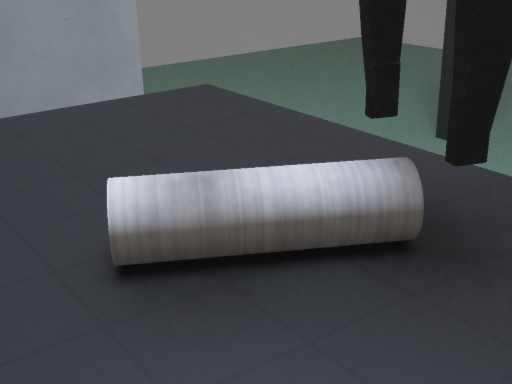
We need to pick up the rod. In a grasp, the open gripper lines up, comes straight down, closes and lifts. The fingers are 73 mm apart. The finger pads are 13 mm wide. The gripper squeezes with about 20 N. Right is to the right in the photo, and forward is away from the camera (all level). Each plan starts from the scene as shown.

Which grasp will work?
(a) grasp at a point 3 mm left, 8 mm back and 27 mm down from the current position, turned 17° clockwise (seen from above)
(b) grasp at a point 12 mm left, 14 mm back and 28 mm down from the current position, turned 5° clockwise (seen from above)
(b)

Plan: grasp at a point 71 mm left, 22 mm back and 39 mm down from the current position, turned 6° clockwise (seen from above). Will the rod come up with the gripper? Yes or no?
Yes

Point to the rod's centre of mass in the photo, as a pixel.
(264, 209)

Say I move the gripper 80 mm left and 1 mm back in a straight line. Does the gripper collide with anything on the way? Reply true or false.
false

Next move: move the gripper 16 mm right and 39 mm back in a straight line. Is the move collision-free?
Yes

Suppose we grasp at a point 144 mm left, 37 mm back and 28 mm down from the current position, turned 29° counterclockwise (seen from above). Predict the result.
It slips out as the fingers close.

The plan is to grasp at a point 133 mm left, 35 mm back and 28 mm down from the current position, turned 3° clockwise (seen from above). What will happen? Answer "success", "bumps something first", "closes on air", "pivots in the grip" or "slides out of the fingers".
success

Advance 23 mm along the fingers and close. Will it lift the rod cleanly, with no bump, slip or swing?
No.

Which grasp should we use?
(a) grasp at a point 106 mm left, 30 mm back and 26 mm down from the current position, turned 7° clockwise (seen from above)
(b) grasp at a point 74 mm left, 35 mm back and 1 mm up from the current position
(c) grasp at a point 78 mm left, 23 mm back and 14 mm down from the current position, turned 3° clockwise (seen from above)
(a)

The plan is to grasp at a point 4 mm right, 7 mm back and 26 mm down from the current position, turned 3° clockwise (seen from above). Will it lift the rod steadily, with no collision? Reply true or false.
false

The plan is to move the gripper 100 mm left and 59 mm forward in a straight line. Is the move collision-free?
Yes
